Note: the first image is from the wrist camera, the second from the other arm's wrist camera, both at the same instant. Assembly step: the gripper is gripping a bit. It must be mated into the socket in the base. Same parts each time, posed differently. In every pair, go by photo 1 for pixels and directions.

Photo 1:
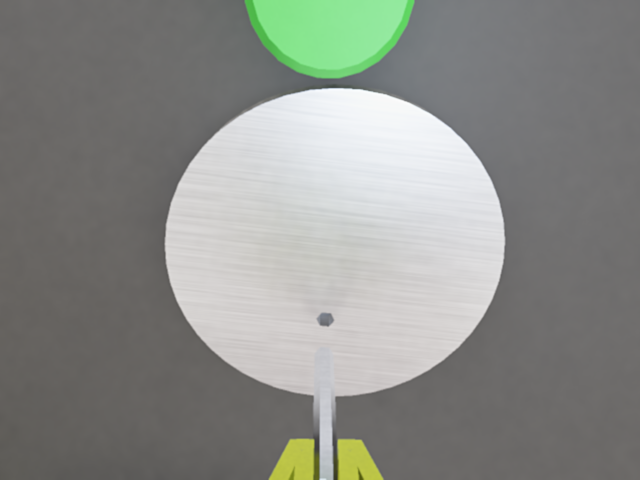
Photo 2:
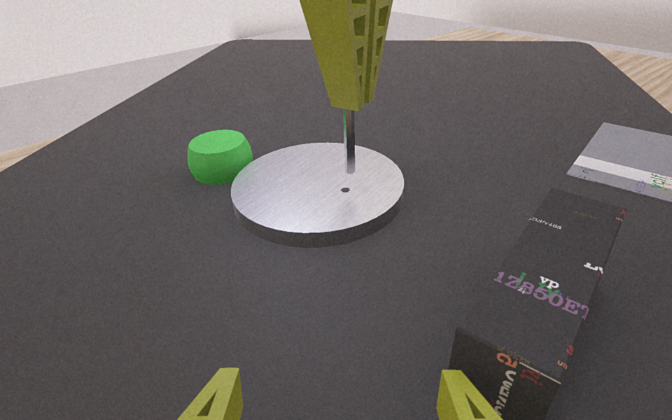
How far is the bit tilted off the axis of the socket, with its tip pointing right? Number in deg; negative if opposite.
0
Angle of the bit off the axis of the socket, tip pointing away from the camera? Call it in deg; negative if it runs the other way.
0
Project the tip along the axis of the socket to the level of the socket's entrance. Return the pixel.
(323, 329)

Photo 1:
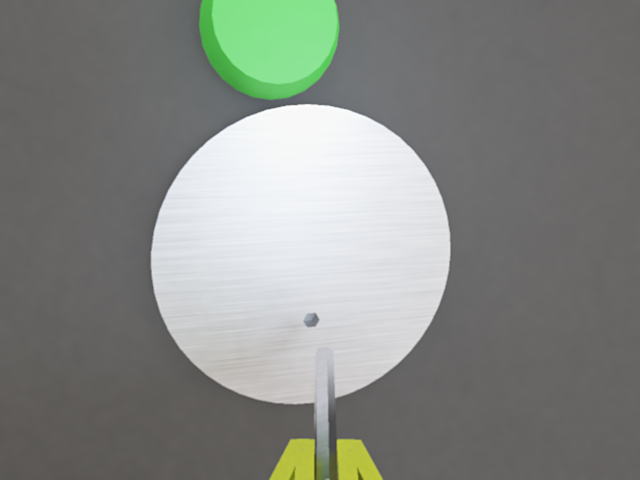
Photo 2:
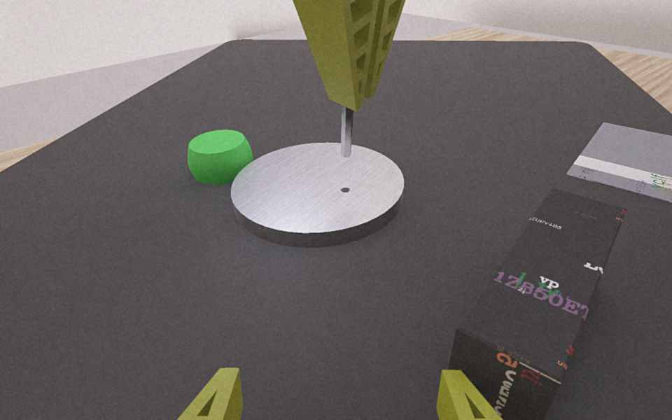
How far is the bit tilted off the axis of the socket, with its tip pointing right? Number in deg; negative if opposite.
13
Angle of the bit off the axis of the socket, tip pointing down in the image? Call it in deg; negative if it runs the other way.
-13
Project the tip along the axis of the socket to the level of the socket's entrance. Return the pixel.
(307, 326)
